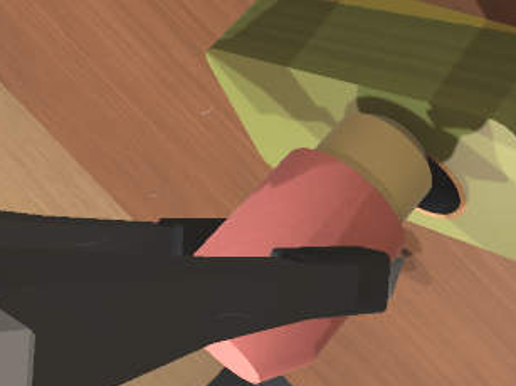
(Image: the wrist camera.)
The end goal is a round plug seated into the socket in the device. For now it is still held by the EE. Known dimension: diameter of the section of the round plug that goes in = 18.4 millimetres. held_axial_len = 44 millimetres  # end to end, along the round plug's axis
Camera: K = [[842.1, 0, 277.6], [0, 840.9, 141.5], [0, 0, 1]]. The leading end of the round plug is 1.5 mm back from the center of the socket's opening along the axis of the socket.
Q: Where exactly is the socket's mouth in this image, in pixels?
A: (412, 177)
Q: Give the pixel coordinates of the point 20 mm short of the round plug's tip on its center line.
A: (320, 229)
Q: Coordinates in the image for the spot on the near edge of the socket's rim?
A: (429, 157)
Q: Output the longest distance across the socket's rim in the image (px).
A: 109
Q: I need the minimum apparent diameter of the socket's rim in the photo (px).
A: 49
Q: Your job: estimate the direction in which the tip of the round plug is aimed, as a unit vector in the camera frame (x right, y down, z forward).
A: [0.63, -0.66, 0.41]
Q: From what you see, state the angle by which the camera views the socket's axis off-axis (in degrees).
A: 63
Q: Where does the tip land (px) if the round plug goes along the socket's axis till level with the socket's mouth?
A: (398, 138)
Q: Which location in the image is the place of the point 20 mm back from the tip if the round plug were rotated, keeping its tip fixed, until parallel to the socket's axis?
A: (323, 233)
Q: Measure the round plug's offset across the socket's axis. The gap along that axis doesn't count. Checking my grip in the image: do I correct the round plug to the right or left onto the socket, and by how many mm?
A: Right, 5.8 mm
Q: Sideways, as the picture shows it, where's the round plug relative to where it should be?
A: Too far left
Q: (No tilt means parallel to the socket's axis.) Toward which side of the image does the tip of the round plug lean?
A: Right
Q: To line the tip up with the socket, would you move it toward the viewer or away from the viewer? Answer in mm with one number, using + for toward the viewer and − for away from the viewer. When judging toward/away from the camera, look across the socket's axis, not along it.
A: -8.1
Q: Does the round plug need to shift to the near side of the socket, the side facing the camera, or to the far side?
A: far
